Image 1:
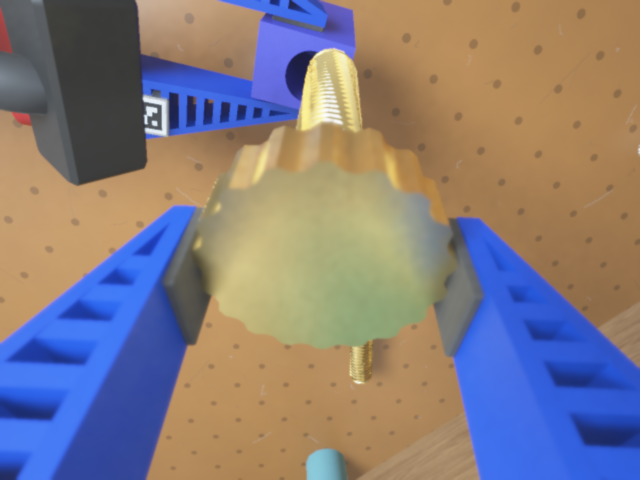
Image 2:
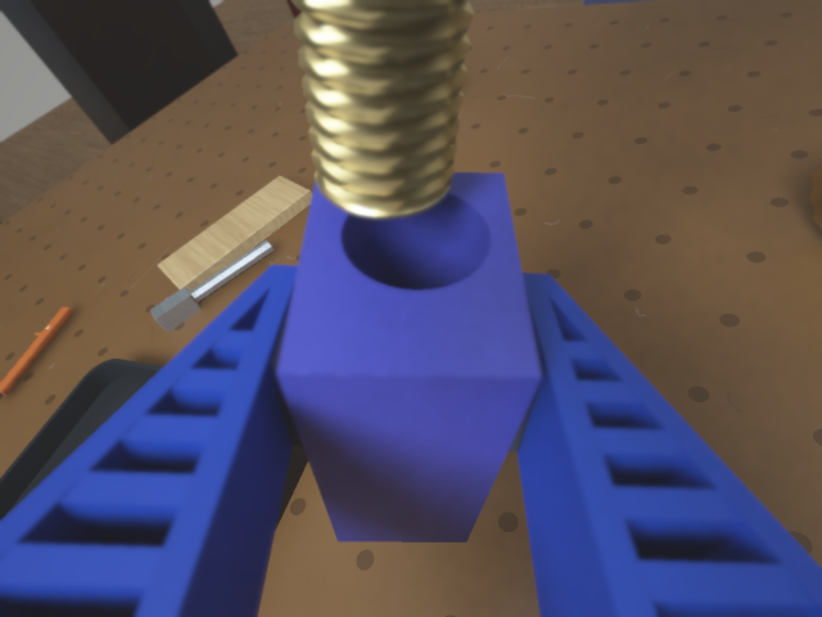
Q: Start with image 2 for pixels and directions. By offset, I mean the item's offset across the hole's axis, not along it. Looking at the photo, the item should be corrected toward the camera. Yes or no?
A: Yes
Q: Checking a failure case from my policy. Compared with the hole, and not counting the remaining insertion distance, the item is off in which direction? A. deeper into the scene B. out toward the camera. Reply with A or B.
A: A
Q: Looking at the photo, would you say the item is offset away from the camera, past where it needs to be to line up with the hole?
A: Yes
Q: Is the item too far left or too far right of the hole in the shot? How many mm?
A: Left, 4 mm
